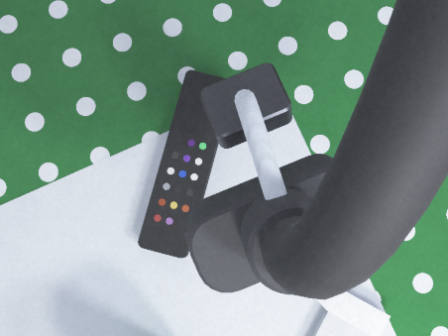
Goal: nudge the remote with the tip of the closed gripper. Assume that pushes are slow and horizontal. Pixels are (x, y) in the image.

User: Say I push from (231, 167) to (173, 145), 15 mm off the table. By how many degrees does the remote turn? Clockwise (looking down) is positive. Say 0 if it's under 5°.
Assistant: -27
